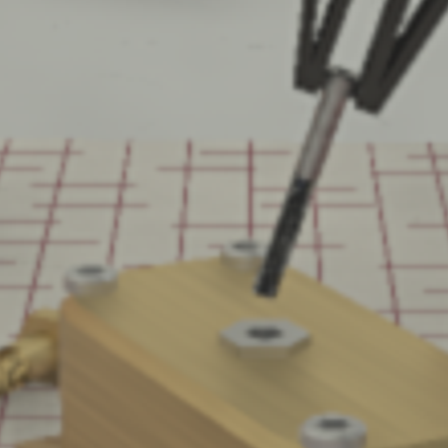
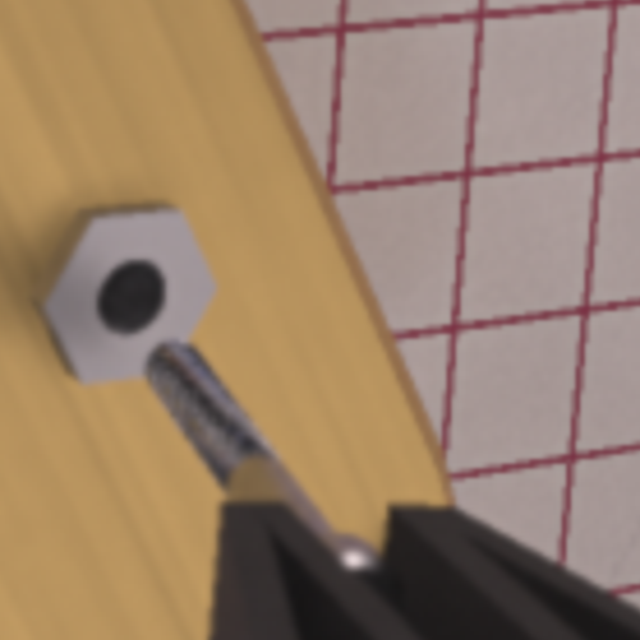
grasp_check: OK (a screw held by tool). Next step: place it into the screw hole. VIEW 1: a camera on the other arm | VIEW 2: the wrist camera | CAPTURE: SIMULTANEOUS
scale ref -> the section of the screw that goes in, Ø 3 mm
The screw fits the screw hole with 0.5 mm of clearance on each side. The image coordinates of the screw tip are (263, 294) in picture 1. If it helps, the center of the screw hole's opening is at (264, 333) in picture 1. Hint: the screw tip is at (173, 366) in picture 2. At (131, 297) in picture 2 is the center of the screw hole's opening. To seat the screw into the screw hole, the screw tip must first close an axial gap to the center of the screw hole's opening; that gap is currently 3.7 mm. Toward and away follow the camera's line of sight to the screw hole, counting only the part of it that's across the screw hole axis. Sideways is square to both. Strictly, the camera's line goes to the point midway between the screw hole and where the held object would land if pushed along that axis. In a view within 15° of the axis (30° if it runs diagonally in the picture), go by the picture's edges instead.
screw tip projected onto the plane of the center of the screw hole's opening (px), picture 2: (131, 341)
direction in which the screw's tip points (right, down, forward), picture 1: [-0.33, 0.91, 0.24]
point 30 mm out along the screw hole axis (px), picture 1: (267, 65)
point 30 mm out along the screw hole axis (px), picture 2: (542, 540)
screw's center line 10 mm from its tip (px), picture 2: (231, 447)

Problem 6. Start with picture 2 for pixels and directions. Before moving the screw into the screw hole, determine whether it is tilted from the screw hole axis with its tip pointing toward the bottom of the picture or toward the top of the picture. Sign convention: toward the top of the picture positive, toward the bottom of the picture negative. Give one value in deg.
+10

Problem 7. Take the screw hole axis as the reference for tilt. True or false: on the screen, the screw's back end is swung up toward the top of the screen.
False

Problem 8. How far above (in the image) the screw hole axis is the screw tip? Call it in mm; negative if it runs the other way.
-1.9
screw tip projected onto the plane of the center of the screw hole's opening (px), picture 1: (263, 326)

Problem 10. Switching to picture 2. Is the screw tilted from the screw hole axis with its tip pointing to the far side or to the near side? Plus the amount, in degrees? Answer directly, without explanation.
far side, 15°

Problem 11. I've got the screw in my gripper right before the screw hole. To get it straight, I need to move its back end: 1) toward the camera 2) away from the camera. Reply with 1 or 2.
2
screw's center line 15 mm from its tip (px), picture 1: (308, 169)

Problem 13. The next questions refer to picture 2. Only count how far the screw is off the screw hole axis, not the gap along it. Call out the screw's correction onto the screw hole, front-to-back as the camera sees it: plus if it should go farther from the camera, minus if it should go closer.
-1.4 mm

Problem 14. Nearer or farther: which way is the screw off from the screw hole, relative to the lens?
Farther
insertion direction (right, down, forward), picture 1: [-0.02, 0.96, 0.27]

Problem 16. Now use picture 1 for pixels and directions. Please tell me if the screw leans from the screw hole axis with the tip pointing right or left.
left

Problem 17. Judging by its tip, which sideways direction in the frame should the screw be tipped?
Right
